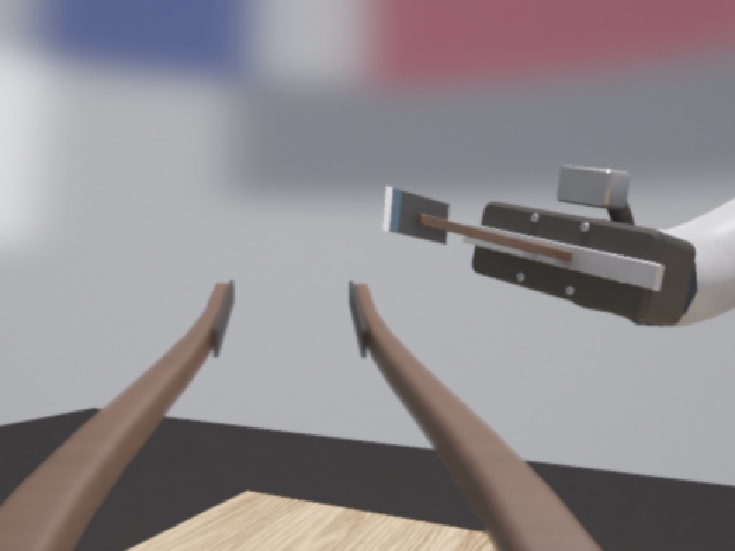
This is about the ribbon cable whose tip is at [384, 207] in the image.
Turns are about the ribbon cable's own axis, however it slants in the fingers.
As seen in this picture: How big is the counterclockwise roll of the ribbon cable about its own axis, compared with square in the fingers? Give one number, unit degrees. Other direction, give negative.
12
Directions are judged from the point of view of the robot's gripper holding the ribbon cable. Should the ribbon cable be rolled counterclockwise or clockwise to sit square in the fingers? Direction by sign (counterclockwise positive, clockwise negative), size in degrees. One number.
12
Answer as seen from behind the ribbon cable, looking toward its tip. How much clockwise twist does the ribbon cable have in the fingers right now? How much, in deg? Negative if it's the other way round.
12
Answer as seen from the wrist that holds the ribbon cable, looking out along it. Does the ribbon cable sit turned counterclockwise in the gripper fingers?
no
